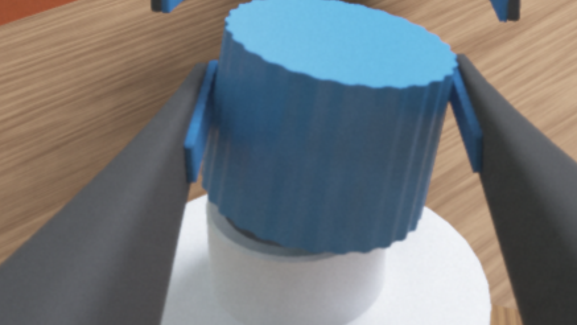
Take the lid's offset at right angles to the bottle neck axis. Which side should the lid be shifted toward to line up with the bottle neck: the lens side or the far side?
the far side
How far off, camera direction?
3.4 mm too close to the camera.
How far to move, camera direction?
3.4 mm away from the camera.
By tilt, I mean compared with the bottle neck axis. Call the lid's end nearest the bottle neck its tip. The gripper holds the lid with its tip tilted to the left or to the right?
The tip is tilted to the left.
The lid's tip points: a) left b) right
a
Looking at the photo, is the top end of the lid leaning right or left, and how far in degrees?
Right, 11°
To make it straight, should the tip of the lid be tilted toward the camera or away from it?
The tip should be tilted 6° away from the camera.
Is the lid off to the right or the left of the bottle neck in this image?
The right
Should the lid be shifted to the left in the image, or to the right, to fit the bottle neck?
It should be shifted to the left.
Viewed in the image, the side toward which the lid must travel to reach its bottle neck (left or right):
Left
